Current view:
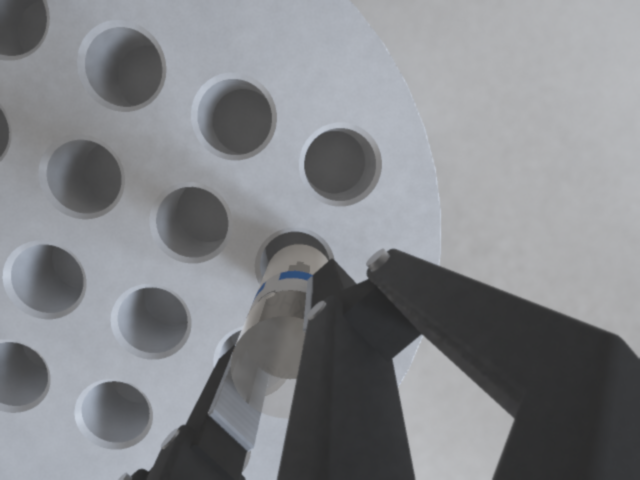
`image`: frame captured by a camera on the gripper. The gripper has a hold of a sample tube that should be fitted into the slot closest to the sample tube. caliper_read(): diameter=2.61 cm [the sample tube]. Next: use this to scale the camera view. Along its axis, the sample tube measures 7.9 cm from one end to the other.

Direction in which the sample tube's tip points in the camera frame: [0.00, -0.20, 0.98]
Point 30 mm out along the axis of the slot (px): (294, 287)

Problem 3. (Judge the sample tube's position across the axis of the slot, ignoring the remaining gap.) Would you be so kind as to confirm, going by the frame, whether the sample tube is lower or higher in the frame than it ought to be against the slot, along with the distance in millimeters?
Lower, 2.1 mm

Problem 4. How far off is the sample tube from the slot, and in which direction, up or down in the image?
2.1 mm down
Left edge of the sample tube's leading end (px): (269, 276)
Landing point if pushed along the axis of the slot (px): (299, 272)
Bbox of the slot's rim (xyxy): [259, 232, 330, 300]

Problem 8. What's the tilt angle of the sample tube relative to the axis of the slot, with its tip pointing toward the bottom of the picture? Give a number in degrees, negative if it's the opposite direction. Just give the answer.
-1
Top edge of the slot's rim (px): (294, 232)
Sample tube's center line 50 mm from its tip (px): (292, 323)
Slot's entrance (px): (295, 267)
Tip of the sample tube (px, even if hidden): (299, 276)

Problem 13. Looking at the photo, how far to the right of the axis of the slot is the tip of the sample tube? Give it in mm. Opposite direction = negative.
1.8

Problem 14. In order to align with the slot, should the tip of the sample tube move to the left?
Yes
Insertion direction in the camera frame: [-0.04, -0.18, 0.98]

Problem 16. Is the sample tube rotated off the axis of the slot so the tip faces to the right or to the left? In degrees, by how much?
Right, 2°

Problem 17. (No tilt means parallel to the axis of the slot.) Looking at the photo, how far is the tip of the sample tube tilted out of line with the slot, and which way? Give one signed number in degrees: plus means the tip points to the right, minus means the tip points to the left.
2°
